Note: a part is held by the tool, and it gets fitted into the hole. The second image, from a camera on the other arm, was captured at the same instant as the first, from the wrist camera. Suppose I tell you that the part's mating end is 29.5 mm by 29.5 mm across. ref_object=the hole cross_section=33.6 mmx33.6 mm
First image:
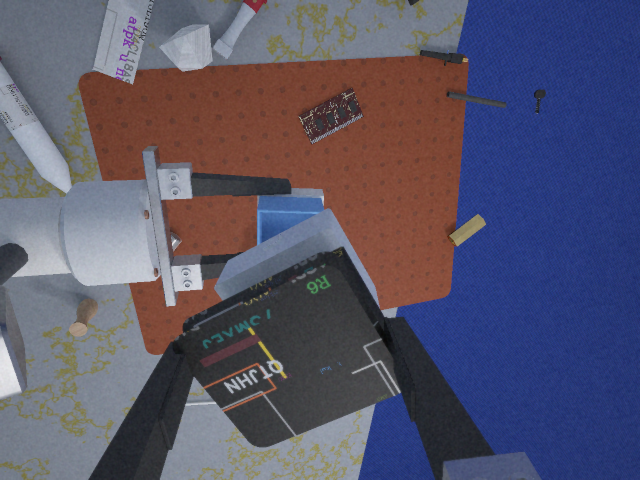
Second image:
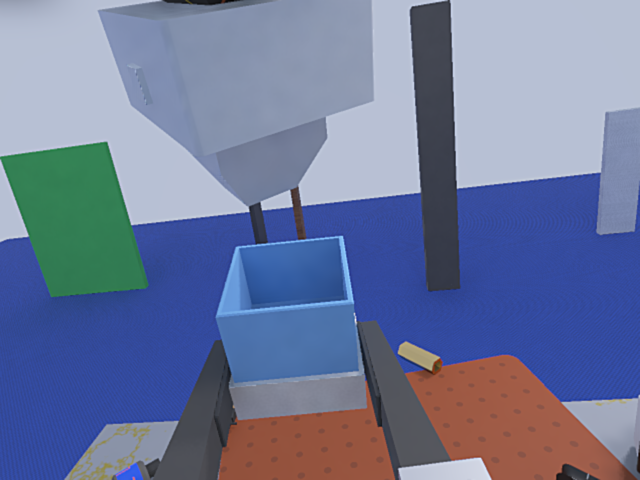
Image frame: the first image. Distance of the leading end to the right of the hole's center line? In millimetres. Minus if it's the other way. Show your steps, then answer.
Leading end at (304, 253), hole at (290, 241)
Gap along the axis ≈ 24.5 mm
Pushed straight in, it lands at (303, 234)
Its miss has a component of 13.3 px right
Scale that way ≈ 1.82 px/mm
Offset = 13.3 / 1.82 = 7.3 mm
Final answer: 7.3

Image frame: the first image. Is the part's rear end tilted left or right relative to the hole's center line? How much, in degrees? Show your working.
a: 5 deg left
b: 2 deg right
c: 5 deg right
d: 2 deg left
Leading end at (304, 253)
50 mm back along its center line: (298, 306)
If it were straight, that would be at (309, 307)
The difference has a component of 11.4 px left
At about 2.59 px/mm, that's 11.4 / 2.59 = 4.4 mm
Its rear end leans asin(4.4 / 50) = 5° that way, so its leading end points right
Final answer: a

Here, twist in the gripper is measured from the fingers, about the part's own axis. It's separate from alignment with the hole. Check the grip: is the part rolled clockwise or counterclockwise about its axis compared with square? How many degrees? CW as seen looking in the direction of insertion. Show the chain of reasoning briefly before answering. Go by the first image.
Across its leading end, its midline runs from (291, 259) to (318, 246)
Square in the fingers, that would run from (289, 254) to (320, 251)
So it's rolled about 25° counterclockwise
Final answer: counterclockwise, 25 deg

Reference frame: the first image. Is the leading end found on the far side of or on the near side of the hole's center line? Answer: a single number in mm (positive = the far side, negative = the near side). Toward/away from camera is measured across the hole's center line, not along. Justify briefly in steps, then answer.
The first image: leading end at (304, 253), hole at (290, 241)
The second image: leading end at (259, 187), hole at (286, 270)
Let g be the gap along the axis, d the offset away from the first image's camera, and s the offset to the right in the first image
s ≈ 7.3 mm
In the first image it looks 5.6 mm out along the axis: 0.39 g + 0.92 d - 0.04 s = 5.6
In the second image it looks 24.6 mm out along the axis: 0.84 g - 0.03 d + 0.54 s = 24.6
Solving: g = 24.5 mm, d = -4.0 mm
Final answer: -4.0

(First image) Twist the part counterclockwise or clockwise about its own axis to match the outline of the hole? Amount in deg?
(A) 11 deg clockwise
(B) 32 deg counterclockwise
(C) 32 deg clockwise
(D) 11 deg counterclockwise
C

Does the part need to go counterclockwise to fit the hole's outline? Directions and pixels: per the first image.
No

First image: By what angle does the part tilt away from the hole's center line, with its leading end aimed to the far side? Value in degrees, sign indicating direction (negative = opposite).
0

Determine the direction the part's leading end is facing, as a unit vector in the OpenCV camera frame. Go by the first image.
[0.02, -0.39, 0.92]

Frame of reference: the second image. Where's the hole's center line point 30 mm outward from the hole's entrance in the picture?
(271, 176)

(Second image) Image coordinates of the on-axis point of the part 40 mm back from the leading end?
(228, 32)

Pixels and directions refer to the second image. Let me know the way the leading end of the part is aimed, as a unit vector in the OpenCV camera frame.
[0.10, 0.82, 0.57]

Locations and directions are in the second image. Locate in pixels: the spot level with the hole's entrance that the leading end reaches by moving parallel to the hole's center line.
(273, 259)
